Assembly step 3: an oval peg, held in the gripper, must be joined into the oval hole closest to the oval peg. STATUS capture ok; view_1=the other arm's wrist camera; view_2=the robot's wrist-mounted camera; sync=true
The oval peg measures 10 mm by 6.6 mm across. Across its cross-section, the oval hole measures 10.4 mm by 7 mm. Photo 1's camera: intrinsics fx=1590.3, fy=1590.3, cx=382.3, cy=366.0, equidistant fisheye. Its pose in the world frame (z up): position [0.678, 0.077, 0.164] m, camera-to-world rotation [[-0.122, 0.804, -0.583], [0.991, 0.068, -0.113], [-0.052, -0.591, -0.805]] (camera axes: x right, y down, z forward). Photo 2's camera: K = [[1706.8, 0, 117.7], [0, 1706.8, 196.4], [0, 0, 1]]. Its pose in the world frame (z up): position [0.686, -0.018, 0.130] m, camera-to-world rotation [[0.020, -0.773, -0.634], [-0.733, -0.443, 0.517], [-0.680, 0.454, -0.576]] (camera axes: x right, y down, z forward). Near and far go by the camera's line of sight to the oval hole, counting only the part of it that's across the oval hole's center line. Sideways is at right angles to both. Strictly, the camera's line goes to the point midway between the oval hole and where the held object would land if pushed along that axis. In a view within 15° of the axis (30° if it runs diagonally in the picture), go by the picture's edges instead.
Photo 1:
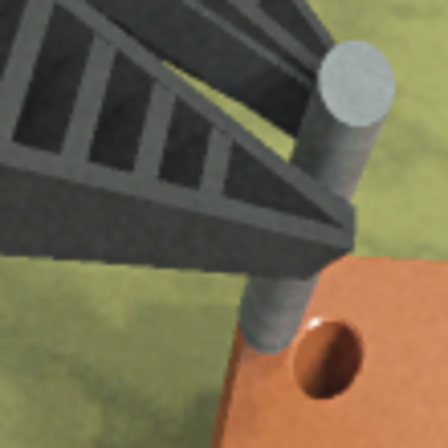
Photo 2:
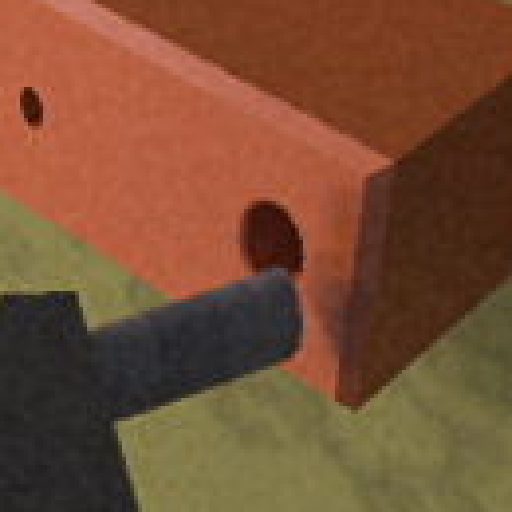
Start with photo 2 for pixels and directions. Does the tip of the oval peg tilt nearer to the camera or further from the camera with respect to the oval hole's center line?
nearer

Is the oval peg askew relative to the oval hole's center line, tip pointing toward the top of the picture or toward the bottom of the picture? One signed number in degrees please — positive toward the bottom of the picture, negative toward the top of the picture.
17

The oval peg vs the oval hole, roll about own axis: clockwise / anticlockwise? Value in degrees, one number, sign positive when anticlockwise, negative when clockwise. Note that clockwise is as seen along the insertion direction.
3

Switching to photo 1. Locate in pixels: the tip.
(269,314)

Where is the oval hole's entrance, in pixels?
(326,357)

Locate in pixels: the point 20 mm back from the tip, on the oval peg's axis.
(312,199)

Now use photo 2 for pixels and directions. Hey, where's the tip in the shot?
(282,314)

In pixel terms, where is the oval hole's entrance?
(271,249)

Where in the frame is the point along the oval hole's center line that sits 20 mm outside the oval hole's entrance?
(127,356)

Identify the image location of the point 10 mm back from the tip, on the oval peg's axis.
(187,347)

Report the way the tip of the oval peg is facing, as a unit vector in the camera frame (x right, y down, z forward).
[0.88, -0.26, 0.41]

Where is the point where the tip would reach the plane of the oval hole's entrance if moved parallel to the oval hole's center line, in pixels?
(318,286)

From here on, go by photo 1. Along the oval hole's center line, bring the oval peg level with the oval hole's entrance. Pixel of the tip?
(275,345)
